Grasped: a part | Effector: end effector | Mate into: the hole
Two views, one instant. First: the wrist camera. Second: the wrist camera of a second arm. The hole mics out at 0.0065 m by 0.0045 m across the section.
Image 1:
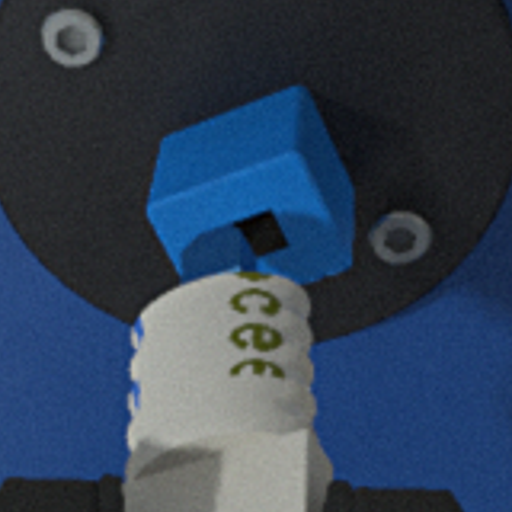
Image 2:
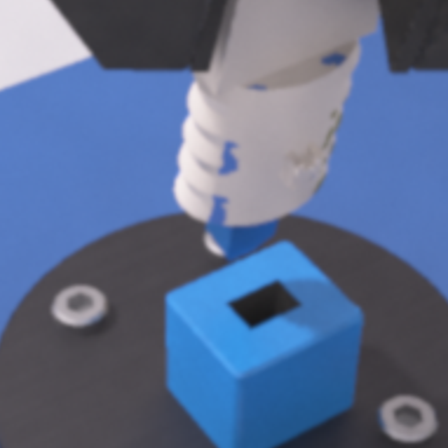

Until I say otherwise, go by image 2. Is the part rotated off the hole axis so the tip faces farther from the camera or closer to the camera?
Farther

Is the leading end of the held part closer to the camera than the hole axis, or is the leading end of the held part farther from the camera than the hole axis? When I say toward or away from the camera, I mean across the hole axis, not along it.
Farther

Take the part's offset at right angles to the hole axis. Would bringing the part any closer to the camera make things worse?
No

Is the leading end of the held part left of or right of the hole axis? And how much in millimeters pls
Left, 3.0 mm

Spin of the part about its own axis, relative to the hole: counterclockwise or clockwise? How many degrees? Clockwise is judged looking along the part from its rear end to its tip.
0°

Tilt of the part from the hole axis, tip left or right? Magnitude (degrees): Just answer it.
Left, 7°

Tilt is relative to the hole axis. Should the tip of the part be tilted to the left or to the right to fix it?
The tip should be tilted to the right.
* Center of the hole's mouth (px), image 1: (248, 238)
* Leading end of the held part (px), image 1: (218, 235)
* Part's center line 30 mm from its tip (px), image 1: (220, 492)
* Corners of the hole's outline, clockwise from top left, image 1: (207, 231), (271, 208), (290, 246), (226, 268)
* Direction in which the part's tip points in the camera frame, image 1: [0.09, -0.73, 0.68]
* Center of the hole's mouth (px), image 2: (264, 304)
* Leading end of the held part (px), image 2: (236, 248)
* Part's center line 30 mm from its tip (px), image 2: (284, 30)
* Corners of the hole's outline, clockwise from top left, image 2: (225, 303), (277, 278), (303, 305), (250, 330)
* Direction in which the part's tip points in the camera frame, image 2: [-0.11, 0.61, 0.79]
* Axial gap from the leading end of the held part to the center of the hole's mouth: 4.9 mm
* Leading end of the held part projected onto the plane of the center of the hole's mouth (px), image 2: (235, 283)
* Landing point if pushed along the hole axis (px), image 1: (223, 207)

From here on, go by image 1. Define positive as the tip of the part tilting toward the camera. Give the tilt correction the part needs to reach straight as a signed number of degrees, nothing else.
-9

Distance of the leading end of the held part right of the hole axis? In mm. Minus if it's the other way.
-2.7
